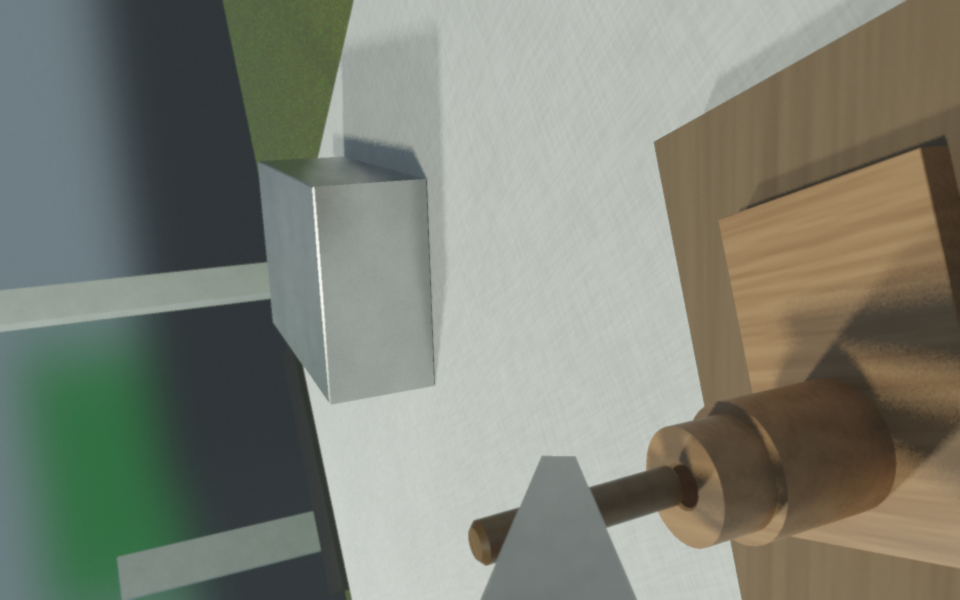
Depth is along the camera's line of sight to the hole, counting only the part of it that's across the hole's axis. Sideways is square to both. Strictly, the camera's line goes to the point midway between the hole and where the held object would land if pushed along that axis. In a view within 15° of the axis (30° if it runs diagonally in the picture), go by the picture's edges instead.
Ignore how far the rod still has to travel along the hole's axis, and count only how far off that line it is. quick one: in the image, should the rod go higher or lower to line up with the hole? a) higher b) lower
b
